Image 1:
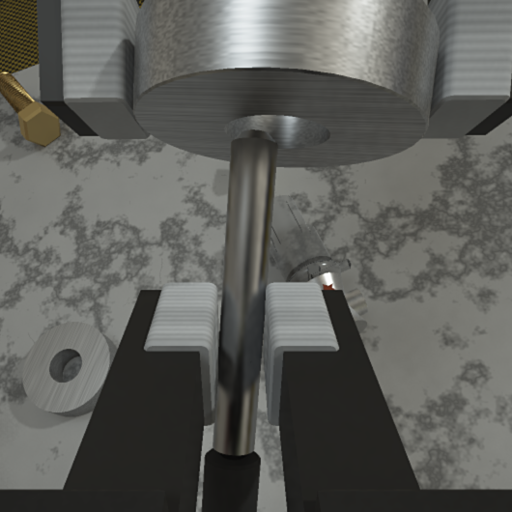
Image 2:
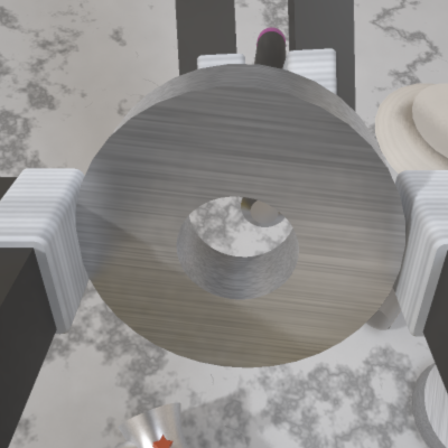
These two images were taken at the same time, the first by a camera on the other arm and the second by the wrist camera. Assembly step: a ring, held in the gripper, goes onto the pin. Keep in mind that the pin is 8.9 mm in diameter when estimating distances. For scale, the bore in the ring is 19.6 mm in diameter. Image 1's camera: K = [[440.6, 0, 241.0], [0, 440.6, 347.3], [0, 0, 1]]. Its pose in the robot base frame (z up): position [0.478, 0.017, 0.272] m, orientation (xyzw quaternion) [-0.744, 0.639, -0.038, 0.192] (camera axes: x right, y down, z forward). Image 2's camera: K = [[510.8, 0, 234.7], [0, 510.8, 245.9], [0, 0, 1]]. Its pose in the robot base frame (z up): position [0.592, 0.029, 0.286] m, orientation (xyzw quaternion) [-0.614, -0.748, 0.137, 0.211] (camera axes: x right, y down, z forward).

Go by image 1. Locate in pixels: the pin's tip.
(255, 134)
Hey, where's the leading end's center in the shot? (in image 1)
(277, 133)
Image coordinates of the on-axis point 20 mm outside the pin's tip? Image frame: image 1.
(263, 14)
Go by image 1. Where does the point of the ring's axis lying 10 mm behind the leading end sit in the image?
(281, 75)
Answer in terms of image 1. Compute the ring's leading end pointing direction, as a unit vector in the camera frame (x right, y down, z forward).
[-0.07, 0.98, 0.17]
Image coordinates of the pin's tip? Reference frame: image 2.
(264, 211)
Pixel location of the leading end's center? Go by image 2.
(242, 211)
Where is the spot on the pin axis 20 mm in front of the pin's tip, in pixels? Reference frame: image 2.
(261, 276)
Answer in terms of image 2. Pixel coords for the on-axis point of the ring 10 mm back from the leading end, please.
(238, 241)
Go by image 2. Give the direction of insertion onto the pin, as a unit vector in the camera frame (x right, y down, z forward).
[0.07, -0.54, 0.84]
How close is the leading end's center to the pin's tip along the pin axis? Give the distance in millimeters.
0 mm
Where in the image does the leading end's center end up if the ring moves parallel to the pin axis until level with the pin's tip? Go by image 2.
(242, 211)
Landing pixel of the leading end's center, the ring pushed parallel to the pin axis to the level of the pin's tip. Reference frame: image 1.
(277, 135)
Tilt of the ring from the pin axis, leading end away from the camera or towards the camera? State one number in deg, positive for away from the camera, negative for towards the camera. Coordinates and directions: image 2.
0
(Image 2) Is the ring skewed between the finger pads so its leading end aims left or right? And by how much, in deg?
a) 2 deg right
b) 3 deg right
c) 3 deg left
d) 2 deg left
b
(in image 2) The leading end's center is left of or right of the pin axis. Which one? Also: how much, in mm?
Left, 4 mm
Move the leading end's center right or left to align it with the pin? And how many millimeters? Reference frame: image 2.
Right, 4 mm
